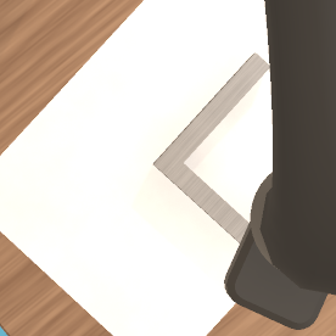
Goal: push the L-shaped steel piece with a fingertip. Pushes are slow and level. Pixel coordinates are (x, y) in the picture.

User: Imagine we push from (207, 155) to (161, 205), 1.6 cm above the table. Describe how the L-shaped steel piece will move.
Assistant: It slides along with almost no turn.
